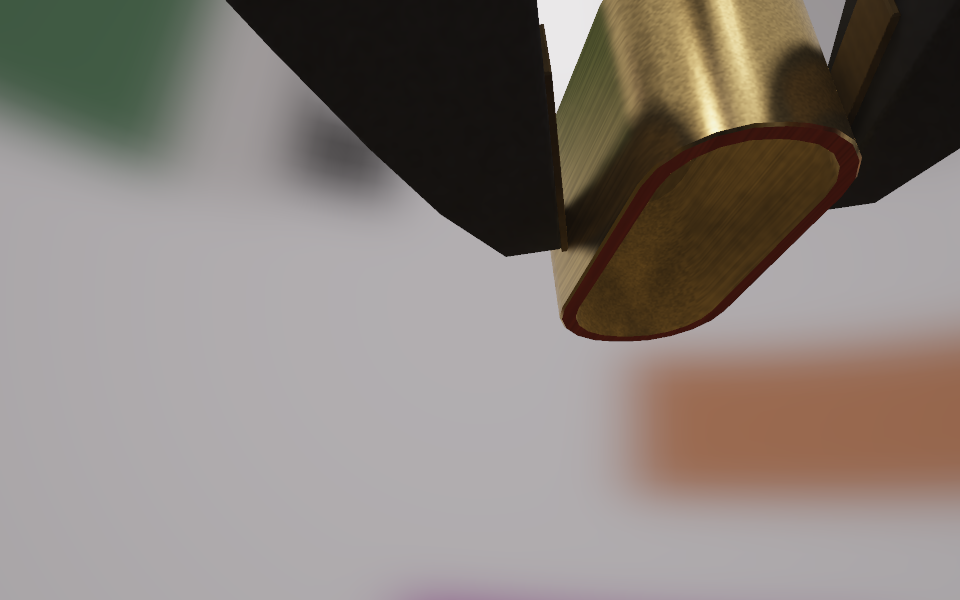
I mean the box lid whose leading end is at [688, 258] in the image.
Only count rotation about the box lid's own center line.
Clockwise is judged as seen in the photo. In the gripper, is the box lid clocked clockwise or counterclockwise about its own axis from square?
clockwise
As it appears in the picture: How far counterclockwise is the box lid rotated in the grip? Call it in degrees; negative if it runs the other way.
-19.1
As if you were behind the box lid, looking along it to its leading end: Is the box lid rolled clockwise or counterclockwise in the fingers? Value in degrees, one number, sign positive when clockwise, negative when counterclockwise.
-19.1
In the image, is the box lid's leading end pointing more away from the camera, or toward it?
toward
